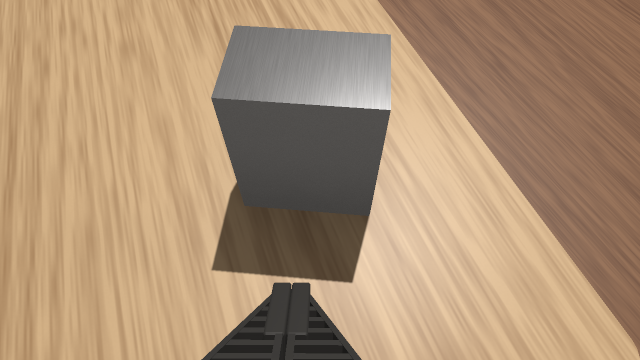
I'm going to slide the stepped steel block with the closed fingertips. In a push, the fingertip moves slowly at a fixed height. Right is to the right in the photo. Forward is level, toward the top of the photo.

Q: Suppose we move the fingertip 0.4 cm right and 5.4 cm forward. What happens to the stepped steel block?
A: It slides along with almost no turn.

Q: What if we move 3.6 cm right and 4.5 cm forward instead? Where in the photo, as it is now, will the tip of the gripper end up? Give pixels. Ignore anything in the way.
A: [386, 196]

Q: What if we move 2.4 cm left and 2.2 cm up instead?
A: [208, 287]

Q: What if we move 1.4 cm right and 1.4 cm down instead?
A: [333, 319]

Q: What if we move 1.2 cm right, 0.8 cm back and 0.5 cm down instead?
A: [327, 336]

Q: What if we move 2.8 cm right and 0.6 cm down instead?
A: [371, 313]
